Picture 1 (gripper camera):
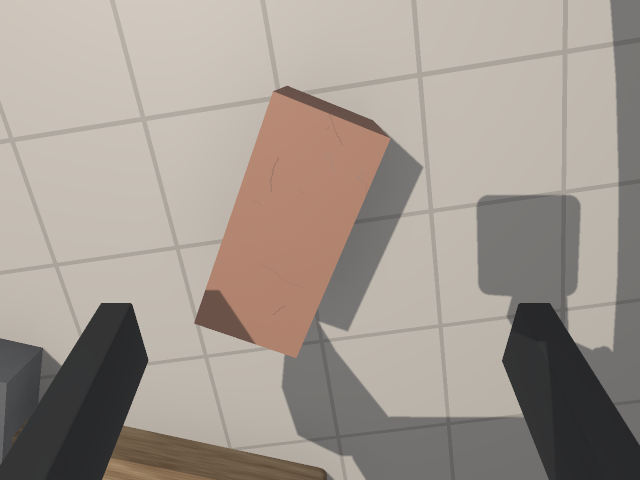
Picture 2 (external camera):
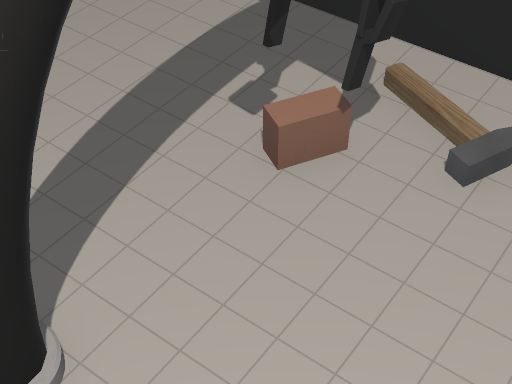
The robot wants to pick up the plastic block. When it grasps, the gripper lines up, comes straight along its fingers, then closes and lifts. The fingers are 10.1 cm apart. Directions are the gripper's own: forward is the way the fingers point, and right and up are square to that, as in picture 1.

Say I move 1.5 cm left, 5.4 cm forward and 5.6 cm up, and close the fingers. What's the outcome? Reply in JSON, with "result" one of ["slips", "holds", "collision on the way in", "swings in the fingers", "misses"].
{"result": "slips"}
